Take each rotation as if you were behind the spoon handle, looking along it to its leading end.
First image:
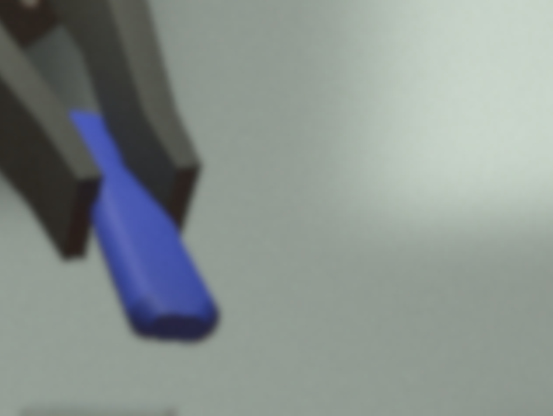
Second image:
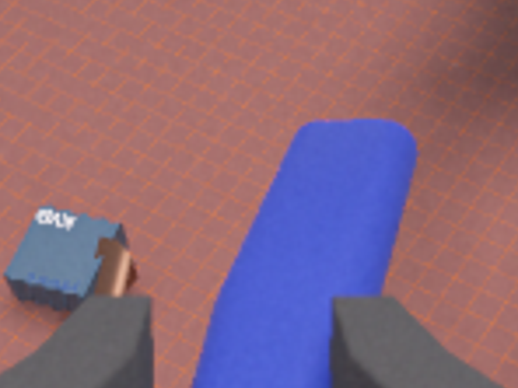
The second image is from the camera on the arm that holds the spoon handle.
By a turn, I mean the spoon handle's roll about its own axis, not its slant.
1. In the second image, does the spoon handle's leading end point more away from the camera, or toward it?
away
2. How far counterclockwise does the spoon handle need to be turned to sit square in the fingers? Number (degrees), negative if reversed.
-7
